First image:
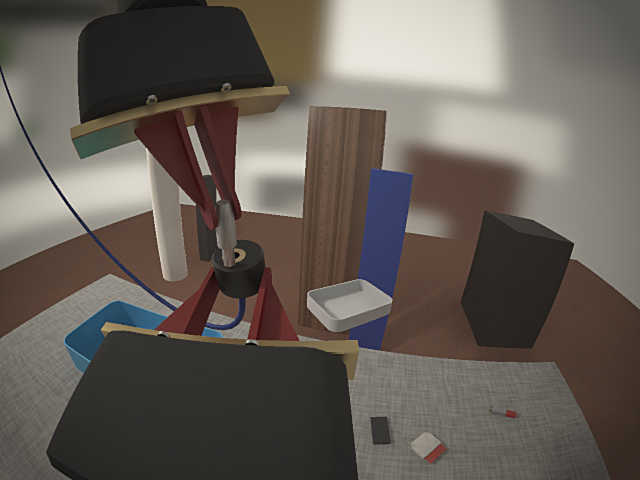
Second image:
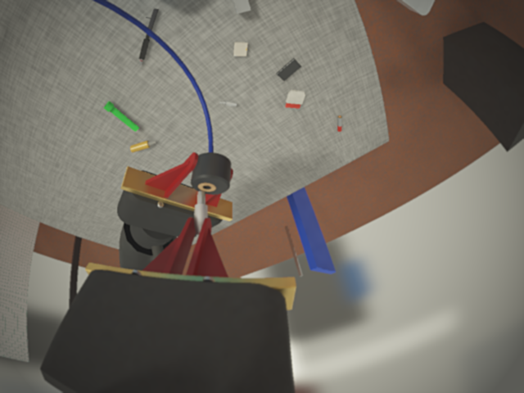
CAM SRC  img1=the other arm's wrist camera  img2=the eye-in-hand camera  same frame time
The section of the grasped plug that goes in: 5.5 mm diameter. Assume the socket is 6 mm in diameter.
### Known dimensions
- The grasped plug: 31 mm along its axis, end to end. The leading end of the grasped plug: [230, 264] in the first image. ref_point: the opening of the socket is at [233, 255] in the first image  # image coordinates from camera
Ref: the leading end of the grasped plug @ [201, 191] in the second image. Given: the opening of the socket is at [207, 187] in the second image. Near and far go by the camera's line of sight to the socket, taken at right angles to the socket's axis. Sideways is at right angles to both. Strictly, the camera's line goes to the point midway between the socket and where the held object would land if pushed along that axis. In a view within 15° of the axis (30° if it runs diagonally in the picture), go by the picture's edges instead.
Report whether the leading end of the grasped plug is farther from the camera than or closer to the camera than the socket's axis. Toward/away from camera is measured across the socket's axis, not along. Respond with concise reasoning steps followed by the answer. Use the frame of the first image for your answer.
The first image: tip at [230, 264], socket at [233, 255]
The second image: tip at [201, 191], socket at [207, 187]
Let g be the gap along the axis, d the offset away from the first image's camera, and s the offset to the right in the first image
s ≈ -2.8 mm
In the first image it looks -3.8 mm out along the axis: 0.82 g + 0.57 d + 0.01 s = -3.8
In the second image it looks 3.4 mm out along the axis: 0.89 g - 0.45 d + 0.04 s = 3.4
Solving: g = 0.3 mm, d = -7.1 mm
=> closer
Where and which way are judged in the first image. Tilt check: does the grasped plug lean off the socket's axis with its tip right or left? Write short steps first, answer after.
Tip at [230, 264]
30 mm back along its center line: [223, 204]
If it were straight, that would be at [217, 206]
The difference has a component of 5.5 px right
At about 2.42 px/mm, that's 5.5 / 2.42 = 2.3 mm
Its tail end leans asin(2.3 / 30) = 4° that way, so its tip points left
=> left
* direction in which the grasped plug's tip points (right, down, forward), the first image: [-0.07, 0.86, 0.50]
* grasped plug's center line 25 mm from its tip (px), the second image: [200, 226]
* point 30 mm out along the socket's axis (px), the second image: [202, 231]
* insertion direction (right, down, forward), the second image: [-0.01, -0.90, 0.43]
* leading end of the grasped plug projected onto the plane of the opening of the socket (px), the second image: [201, 191]
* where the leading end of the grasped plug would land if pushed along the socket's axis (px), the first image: [230, 265]
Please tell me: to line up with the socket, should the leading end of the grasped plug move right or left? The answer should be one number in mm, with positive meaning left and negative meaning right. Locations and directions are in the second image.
-3.3
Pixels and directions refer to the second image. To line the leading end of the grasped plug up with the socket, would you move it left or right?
right
